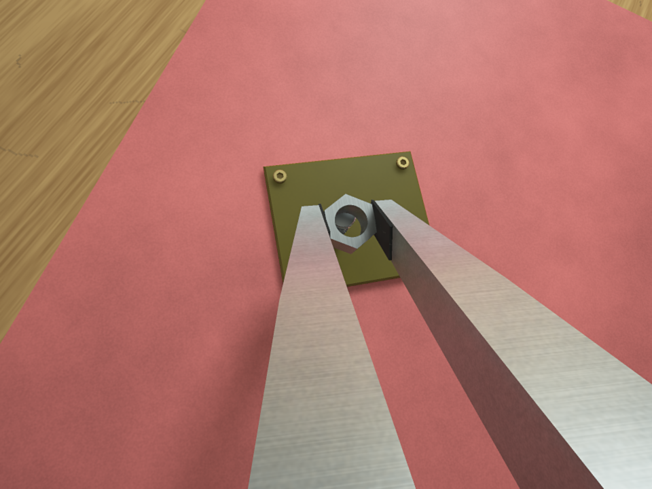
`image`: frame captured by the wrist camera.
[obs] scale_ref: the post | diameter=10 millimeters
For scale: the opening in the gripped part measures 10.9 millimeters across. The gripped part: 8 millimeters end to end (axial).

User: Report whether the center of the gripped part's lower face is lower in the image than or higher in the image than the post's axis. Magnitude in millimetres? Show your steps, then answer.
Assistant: Bottom at (345, 228), post at (342, 214)
Gap along the axis ≈ 1.4 mm
Pushed straight on, it lands at (344, 229)
Its miss has a component of 15.1 px down in the image
Scale that way ≈ 2.77 px/mm
Offset = 15.1 / 2.77 = 5.5 mm
Answer: Lower, 5.5 mm
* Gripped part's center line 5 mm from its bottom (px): (348, 224)
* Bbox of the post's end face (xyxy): [329, 201, 356, 227]
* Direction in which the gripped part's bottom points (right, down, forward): [-0.17, 0.25, 0.95]
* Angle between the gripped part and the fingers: 38°
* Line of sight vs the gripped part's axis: 21°
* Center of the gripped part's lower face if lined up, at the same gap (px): (343, 212)
